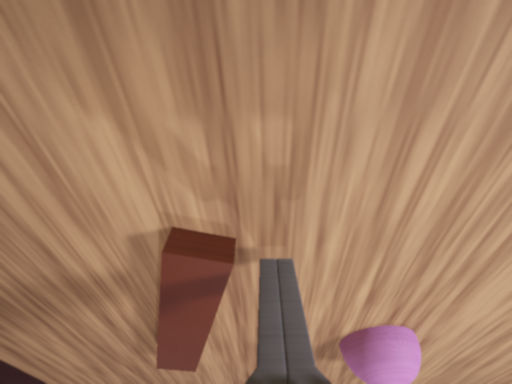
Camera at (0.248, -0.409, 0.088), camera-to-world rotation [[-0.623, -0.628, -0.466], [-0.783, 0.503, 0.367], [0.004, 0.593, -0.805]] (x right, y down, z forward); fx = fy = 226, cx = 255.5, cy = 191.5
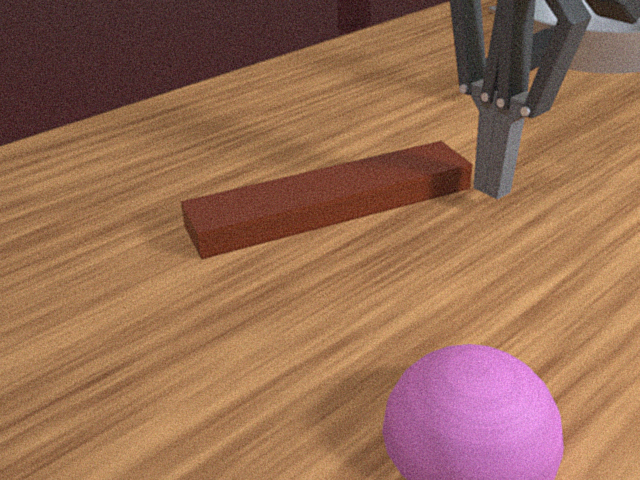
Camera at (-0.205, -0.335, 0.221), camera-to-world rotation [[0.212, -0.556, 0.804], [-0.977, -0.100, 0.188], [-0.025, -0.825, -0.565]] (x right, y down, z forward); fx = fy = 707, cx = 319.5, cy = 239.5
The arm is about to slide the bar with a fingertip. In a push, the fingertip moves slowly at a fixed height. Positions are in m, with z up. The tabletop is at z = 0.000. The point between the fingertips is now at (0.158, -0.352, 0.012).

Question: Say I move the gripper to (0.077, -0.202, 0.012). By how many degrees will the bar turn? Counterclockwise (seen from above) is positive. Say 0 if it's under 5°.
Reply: 0

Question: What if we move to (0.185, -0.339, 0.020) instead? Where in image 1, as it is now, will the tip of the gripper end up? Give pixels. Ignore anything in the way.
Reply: (223, 262)

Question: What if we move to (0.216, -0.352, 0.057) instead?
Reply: (164, 306)

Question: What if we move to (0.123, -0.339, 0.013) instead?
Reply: (291, 301)

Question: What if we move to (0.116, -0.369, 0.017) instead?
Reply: (341, 295)

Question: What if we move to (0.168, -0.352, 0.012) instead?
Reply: (265, 257)
